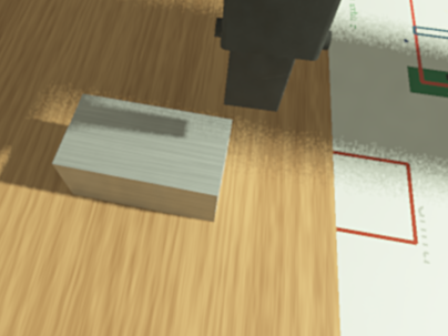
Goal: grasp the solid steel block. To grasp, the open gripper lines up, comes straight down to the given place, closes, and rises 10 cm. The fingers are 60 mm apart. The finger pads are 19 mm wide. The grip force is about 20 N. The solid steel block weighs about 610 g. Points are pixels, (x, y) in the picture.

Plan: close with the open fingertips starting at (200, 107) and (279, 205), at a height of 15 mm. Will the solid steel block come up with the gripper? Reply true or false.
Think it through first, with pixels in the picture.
Way in: clear.
The fingers overlap it by 17 mm from their tips.
They meet a corner or a slope.
That's too steep for friction to hold.
Answer: false
